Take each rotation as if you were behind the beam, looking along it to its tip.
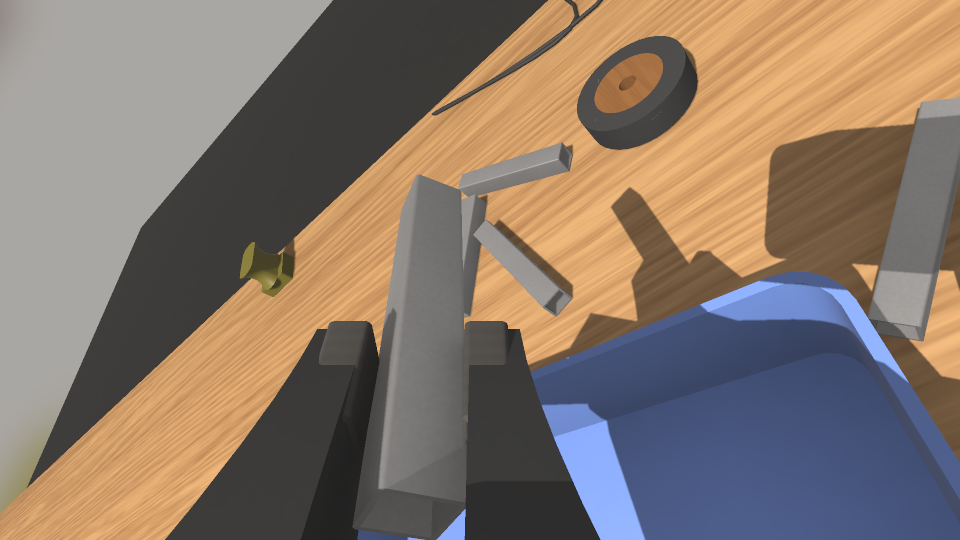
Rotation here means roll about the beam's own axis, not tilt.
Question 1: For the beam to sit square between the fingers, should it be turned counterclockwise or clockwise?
Counterclockwise

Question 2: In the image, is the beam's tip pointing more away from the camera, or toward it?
Away
